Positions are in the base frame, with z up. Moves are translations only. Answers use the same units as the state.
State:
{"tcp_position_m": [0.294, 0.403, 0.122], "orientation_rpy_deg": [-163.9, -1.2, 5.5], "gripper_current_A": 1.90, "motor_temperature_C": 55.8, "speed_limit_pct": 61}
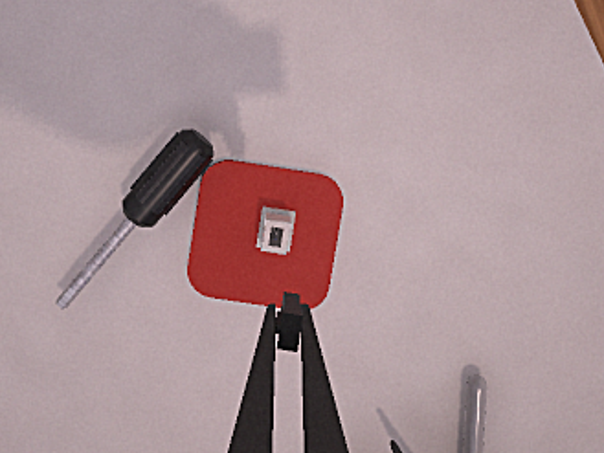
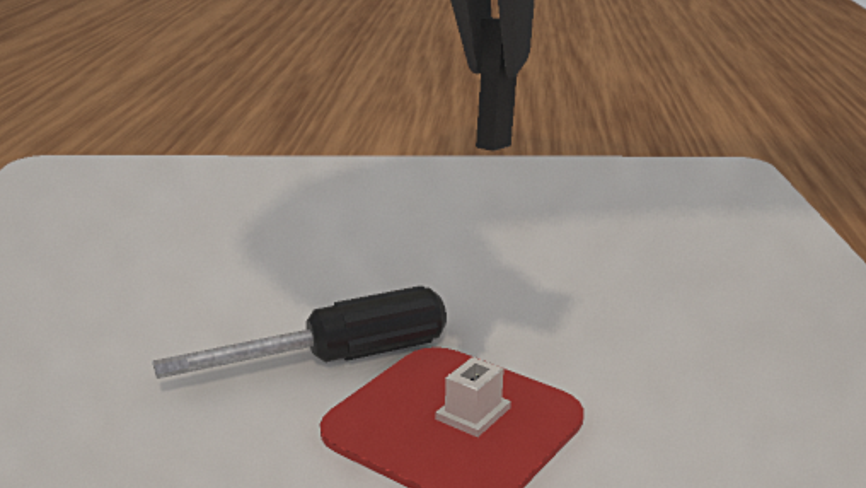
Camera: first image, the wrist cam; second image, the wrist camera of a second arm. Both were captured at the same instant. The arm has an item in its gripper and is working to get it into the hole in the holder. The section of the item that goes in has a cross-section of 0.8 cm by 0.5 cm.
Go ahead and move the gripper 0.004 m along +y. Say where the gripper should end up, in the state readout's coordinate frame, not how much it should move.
[0.294, 0.407, 0.122]
